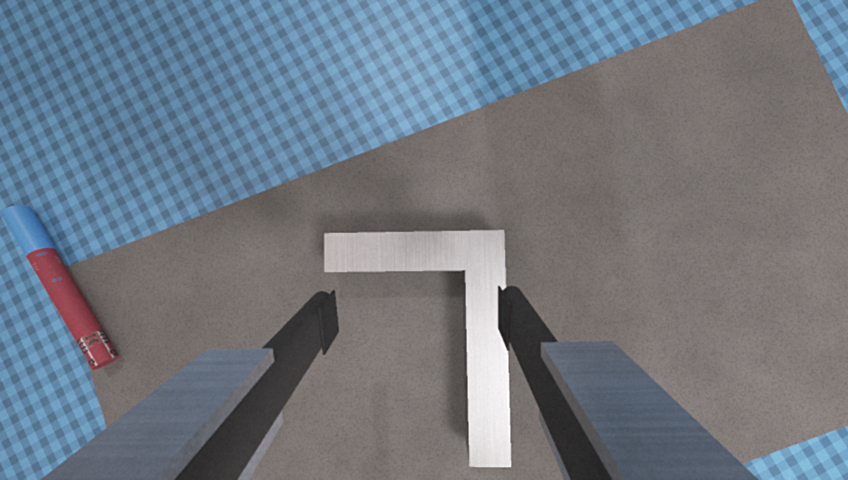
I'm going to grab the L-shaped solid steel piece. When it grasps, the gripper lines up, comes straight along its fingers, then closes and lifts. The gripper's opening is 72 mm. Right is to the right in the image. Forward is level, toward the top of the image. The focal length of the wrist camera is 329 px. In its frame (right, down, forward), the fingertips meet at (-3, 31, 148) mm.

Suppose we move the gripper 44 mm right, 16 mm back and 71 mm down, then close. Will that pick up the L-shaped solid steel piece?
No.
